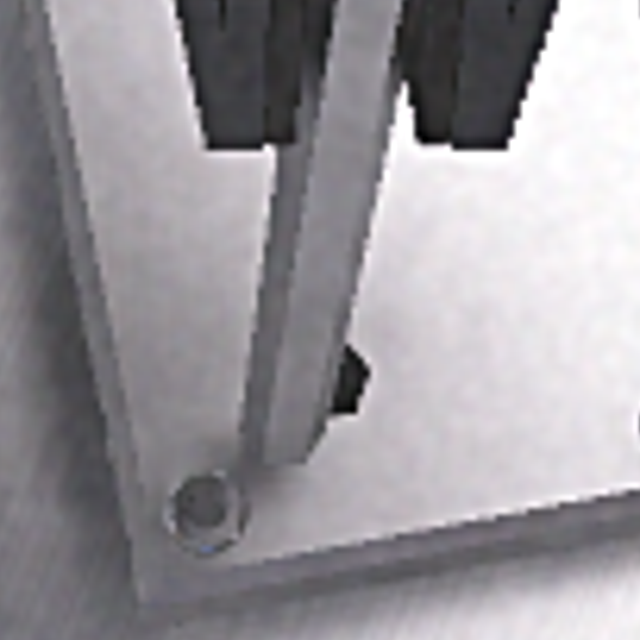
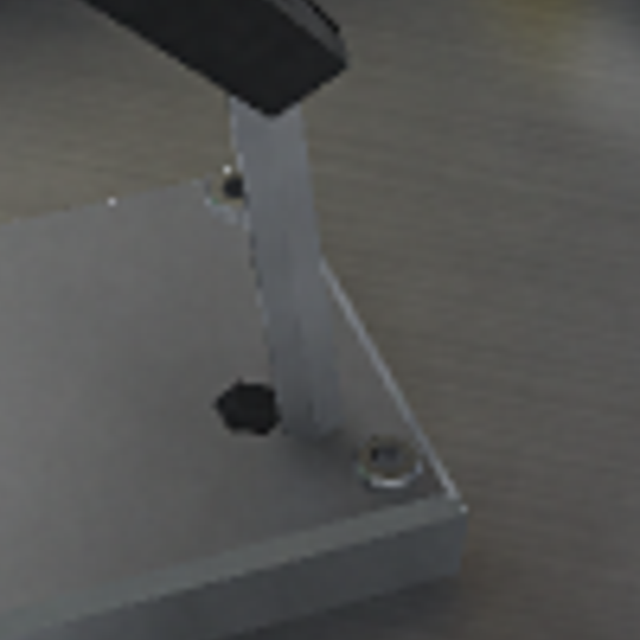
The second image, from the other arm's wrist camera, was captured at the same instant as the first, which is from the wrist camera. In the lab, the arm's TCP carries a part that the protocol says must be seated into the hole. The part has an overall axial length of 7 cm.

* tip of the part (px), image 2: (311,417)
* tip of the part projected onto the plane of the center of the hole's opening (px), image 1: (280,439)

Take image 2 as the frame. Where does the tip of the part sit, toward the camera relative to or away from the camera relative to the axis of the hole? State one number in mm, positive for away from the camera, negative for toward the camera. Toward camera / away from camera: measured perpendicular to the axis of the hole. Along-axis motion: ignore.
-2.0

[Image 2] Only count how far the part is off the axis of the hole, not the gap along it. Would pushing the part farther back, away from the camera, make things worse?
No

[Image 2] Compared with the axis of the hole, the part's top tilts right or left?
left
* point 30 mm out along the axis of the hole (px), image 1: (369,227)
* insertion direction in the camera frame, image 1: [-0.01, 0.12, 0.99]

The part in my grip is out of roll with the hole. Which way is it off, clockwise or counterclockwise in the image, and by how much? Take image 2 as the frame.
Clockwise, by 11°.
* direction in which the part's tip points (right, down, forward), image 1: [-0.02, 0.29, 0.96]

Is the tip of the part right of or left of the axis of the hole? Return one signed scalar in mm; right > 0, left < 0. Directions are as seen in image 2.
+5.2

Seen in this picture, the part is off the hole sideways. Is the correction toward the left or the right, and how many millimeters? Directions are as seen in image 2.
Toward the left, 5.2 mm
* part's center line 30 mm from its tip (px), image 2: (273,168)
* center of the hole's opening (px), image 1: (325,378)
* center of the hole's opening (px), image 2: (251,408)
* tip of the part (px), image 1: (282,432)
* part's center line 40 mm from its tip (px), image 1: (340,109)
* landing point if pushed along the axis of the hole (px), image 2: (310,431)
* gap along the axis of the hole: 1.7 mm
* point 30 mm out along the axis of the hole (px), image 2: (273,154)
